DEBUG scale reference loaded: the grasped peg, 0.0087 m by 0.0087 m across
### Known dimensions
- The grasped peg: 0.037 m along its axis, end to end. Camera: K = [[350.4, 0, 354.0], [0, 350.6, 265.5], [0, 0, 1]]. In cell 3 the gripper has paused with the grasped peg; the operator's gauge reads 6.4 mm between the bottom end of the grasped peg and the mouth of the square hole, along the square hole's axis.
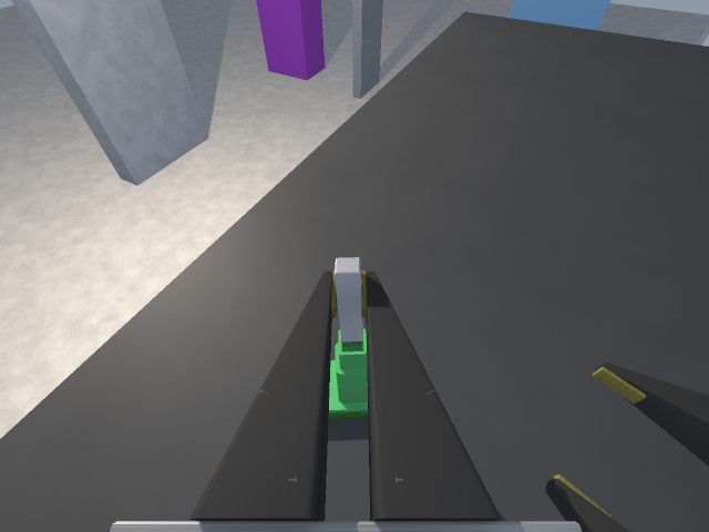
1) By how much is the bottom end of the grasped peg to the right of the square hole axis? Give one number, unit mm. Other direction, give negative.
0.1
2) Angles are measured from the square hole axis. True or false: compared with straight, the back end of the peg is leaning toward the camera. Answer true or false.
false
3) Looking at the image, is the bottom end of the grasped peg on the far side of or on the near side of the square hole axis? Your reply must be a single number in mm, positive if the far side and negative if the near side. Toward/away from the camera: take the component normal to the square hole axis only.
0.1
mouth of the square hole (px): (352, 341)
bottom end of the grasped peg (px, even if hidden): (352, 333)
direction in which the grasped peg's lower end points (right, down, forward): [0.04, 0.76, 0.64]
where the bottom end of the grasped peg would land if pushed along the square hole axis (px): (352, 341)
